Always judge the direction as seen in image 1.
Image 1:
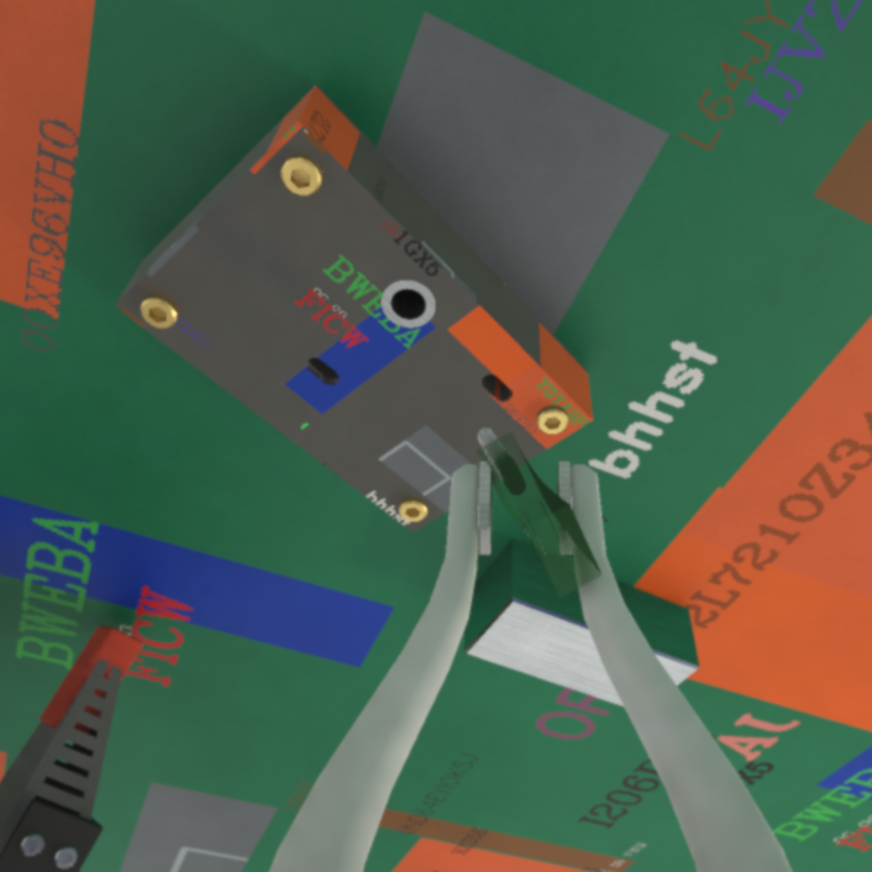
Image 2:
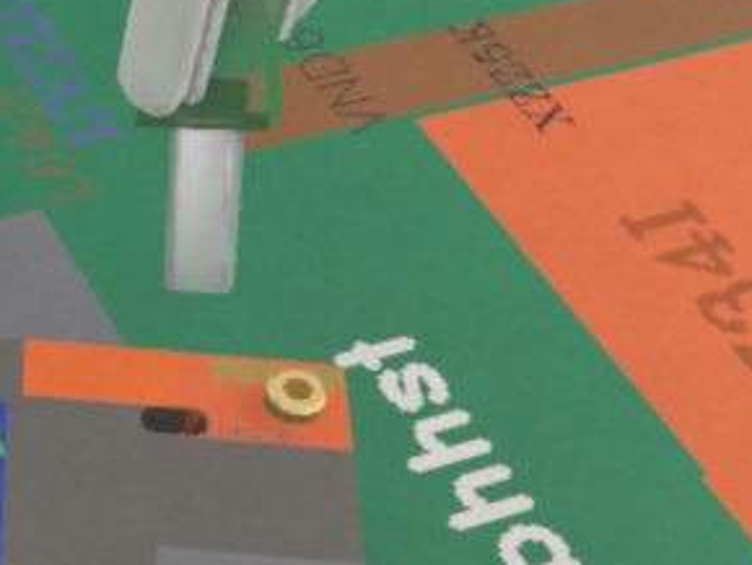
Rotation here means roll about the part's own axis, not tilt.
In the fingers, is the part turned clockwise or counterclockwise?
counterclockwise
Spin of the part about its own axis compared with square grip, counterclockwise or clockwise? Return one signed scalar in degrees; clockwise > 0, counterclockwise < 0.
-24
